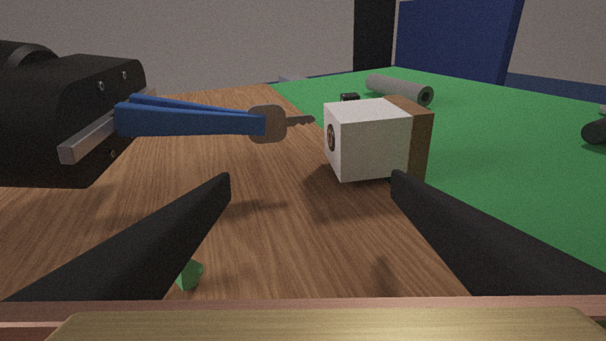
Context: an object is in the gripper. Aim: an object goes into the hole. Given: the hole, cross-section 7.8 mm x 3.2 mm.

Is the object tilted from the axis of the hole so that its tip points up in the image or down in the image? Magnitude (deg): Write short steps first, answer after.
Tip at [314, 119]
30 mm back along its center line: [271, 123]
If it were straight, that would be at [271, 123]
The difference has a component of 0.0 px down in the image
At about 1.48 px/mm, that's 0.0 / 1.48 = 0.0 mm
Its tail end leans asin(0.0 / 30) = 0° that way
Final answer: 0°
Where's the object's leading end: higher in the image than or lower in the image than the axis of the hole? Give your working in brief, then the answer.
Tip at [314, 119], hole at [329, 137]
Gap along the axis ≈ 10.6 mm
Pushed straight in, it lands at [329, 117]
Its miss has a component of 20.1 px up in the image
Scale that way ≈ 1.41 px/mm
Offset = 20.1 / 1.41 = 14.3 mm
Final answer: higher
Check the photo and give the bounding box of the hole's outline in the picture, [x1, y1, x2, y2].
[329, 132, 330, 143]
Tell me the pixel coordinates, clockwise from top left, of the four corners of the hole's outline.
[329, 132], [330, 133], [330, 143], [329, 142]
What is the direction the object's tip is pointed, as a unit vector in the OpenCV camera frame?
[0.99, -0.12, 0.11]
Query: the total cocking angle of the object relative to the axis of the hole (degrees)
0°
